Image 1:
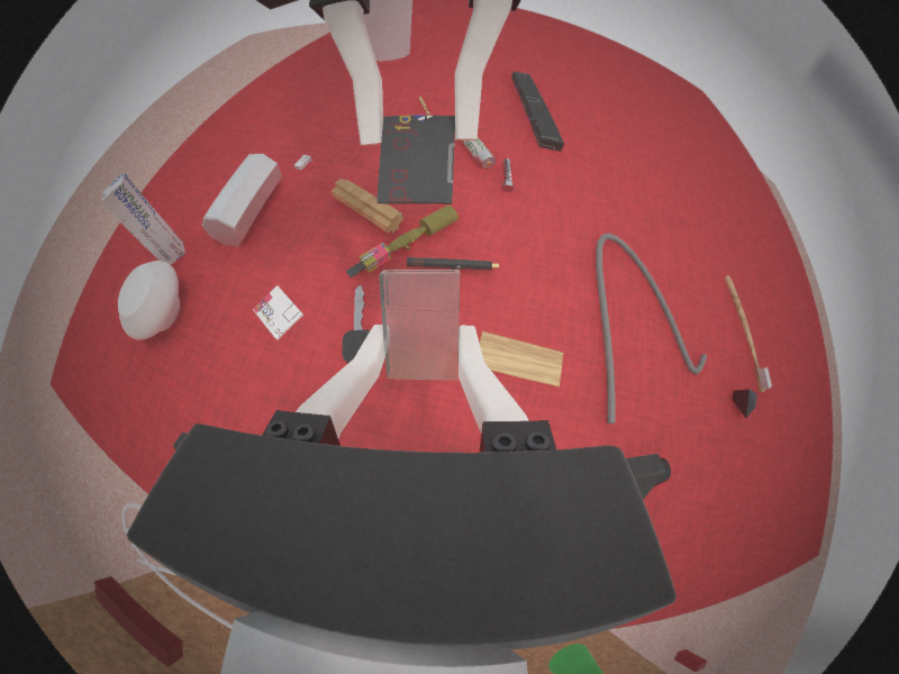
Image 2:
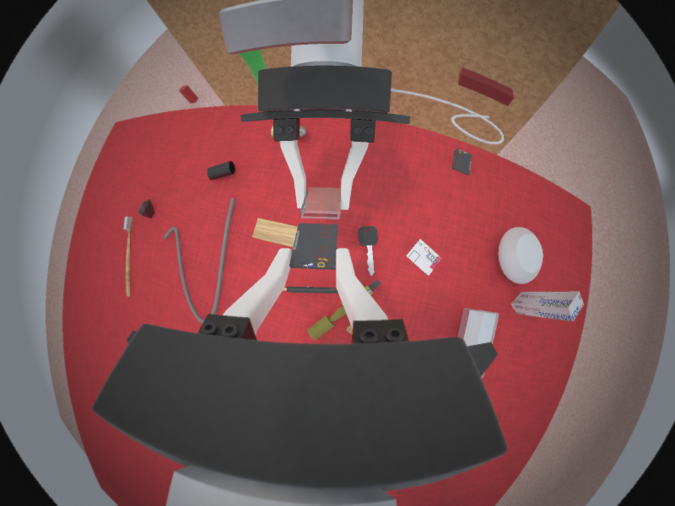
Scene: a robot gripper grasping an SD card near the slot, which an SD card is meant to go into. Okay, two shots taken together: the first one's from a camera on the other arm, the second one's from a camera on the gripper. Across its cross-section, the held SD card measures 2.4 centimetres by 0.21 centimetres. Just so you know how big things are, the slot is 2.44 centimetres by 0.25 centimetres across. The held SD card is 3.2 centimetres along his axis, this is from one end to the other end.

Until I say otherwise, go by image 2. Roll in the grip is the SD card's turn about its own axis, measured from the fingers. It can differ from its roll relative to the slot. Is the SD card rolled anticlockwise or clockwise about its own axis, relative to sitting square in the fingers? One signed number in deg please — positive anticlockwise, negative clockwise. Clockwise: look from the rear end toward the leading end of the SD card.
1
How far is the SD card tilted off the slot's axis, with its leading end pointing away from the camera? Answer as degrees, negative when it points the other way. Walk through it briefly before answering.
Leading end at [318, 224]
30 mm back along its center line: [312, 264]
If it were straight, that would be at [313, 256]
The difference has a component of 9.6 px further from the camera
At about 1.46 px/mm, that's 9.6 / 1.46 = 6.6 mm
Its rear end leans asin(6.6 / 30) = 13° that way, so its leading end points nearer to the camera
Answer: -13
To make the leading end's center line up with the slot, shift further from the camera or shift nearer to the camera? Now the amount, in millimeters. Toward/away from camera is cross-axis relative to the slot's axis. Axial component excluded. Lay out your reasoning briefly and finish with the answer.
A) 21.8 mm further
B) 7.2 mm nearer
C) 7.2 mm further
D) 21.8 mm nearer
Image 2: leading end at [318, 224], slot at [320, 215]
Image 1: leading end at [414, 203], slot at [419, 271]
Let g be the gap along the axis, d the offset away from image 2's camera, and s the offset to the right in image 2
s ≈ -0.4 mm
In image 2 it looks 5.8 mm out along the axis: 0.5 g + 0.87 d = 5.8
In image 1 it looks 22.2 mm out along the axis: 0.98 g + 0.2 d + 0.05 s = 22.2
Solving: g = 24.1 mm, d = -7.2 mm
Answer: C
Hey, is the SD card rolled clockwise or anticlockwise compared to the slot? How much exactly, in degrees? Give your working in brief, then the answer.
Across its leading end, its midline runs from [298, 224] to [338, 225]
Matched to the slot, that would run from [298, 223] to [338, 225]
So it's rolled about 2° anticlockwise
Answer: anticlockwise, 2 degrees
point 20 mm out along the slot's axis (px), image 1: [419, 215]
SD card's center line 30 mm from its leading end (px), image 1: [419, 121]
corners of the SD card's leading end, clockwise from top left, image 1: [376, 202], [452, 203], [452, 204], [378, 204]
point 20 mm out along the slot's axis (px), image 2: [317, 230]
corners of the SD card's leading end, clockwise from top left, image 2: [298, 222], [338, 223], [338, 226], [299, 225]
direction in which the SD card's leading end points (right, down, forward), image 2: [0.05, -0.78, 0.62]
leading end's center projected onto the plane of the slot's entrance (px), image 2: [321, 206]
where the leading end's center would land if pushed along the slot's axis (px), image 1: [415, 275]
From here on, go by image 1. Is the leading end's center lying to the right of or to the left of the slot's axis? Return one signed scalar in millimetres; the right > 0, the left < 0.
-1.6
